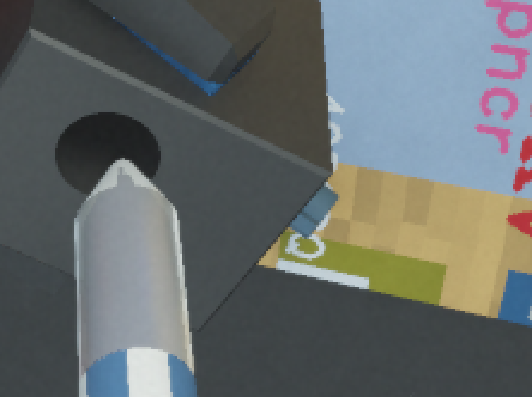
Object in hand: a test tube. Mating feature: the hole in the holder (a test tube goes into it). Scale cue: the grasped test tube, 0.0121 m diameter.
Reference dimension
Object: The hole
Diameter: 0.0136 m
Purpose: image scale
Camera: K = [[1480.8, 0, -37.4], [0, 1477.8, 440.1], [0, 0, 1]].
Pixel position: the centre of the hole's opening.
(107, 156)
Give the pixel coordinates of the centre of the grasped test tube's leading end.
(122, 169)
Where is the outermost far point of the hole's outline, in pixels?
(103, 198)
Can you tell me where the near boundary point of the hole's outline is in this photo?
(111, 112)
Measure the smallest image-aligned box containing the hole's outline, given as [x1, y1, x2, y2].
[55, 112, 159, 198]
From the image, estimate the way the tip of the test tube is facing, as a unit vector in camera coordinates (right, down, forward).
[0.03, -0.74, 0.68]
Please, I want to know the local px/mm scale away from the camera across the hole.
6.3
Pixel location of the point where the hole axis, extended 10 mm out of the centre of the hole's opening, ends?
(102, 204)
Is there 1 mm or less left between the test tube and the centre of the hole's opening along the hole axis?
No
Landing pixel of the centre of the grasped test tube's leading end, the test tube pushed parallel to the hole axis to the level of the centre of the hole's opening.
(126, 123)
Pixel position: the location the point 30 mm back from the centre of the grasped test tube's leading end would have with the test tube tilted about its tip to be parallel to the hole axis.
(108, 337)
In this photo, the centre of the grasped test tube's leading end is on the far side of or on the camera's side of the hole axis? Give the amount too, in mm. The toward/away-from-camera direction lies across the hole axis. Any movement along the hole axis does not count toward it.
Camera's side, 5.4 mm
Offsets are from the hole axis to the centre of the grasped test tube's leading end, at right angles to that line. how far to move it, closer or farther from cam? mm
farther, 5.4 mm
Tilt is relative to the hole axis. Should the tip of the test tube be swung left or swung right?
It should be swung right.
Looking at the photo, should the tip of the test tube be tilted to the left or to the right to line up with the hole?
To the right.
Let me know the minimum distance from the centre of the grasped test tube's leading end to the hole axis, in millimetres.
5.7 mm
